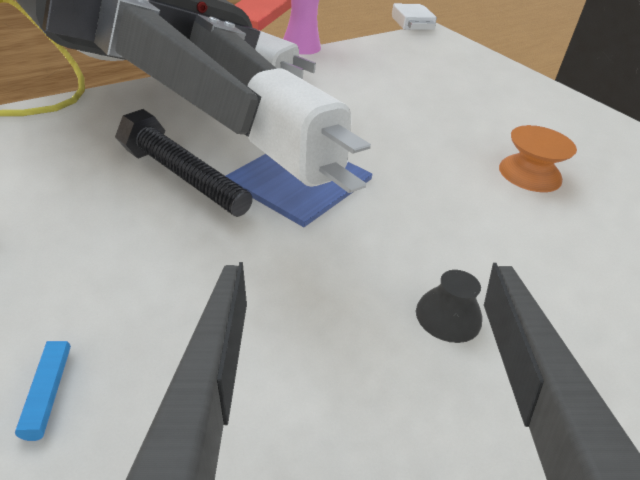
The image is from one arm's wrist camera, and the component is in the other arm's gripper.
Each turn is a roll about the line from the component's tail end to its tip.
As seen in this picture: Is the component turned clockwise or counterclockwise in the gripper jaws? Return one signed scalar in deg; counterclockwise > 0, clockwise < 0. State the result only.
20

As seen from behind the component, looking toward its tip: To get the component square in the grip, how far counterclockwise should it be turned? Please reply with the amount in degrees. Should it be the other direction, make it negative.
20

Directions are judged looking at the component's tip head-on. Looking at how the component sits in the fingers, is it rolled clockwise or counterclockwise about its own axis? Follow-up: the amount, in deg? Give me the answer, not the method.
20° counterclockwise
